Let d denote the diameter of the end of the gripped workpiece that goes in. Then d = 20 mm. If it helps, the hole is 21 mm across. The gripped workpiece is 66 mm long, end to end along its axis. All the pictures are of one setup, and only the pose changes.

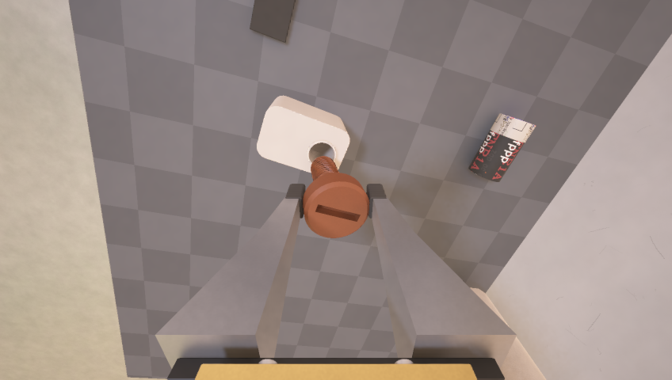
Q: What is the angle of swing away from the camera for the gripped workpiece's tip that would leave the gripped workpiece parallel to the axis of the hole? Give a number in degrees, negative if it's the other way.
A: +1.0
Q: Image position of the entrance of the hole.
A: (321, 155)
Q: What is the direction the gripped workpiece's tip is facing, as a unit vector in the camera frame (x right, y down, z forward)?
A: [-0.17, -0.47, 0.87]

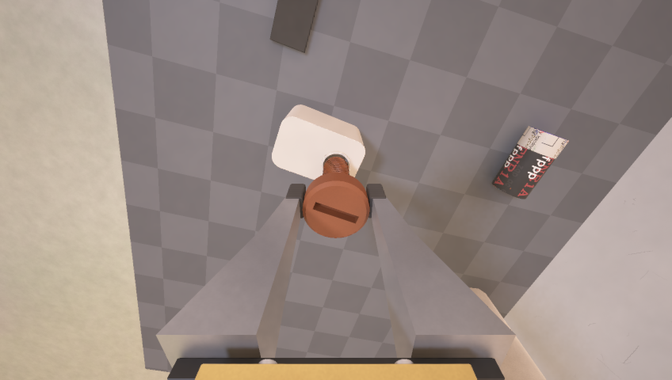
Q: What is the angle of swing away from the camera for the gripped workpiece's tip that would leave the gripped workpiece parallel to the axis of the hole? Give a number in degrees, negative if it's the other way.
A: 0.0
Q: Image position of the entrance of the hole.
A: (336, 166)
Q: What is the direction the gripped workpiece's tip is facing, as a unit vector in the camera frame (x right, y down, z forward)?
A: [0.00, -0.46, 0.89]

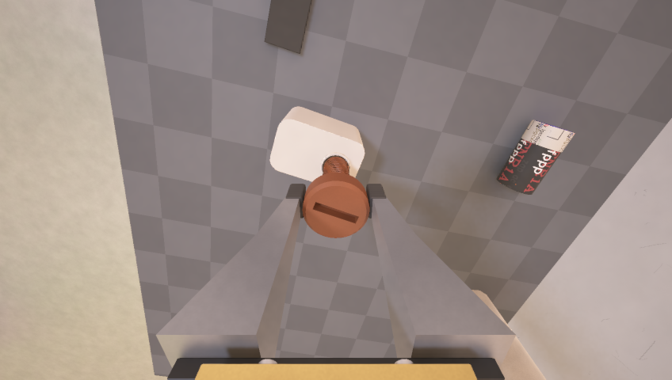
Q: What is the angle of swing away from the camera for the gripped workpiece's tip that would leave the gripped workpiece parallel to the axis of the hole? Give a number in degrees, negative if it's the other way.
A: 0.0
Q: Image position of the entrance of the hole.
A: (335, 168)
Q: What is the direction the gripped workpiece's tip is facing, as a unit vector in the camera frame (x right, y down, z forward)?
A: [0.00, -0.46, 0.89]

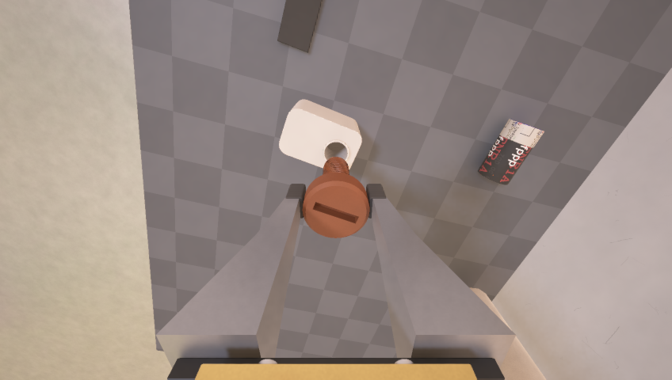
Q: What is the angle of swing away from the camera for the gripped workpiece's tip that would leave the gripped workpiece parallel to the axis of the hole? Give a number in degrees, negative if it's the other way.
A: 0.0
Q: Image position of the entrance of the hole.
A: (336, 153)
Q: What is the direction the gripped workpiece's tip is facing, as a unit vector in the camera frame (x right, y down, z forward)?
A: [0.00, -0.46, 0.89]

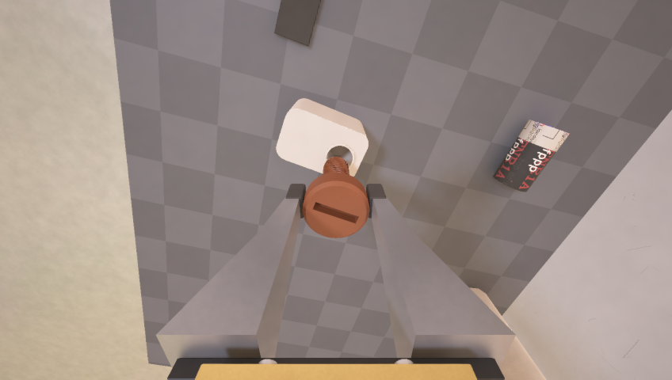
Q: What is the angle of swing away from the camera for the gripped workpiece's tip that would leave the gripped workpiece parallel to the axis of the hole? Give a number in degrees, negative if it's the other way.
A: 0.0
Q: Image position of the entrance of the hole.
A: (339, 158)
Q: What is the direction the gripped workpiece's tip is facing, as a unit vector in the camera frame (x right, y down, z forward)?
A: [0.00, -0.46, 0.89]

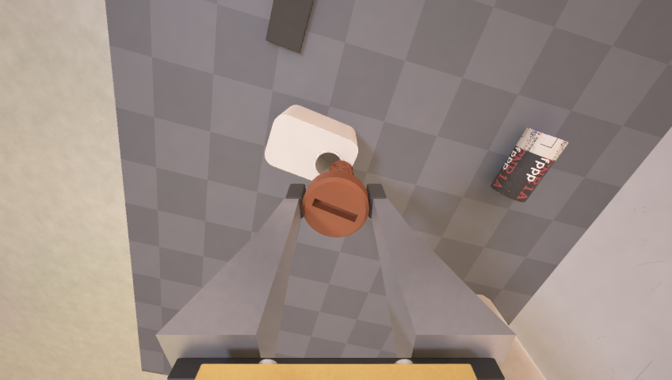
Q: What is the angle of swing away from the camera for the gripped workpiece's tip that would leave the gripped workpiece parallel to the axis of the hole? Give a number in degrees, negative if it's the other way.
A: -2.3
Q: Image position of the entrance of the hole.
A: (328, 165)
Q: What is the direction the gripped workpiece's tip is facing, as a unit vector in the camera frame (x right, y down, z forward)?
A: [0.07, -0.39, 0.92]
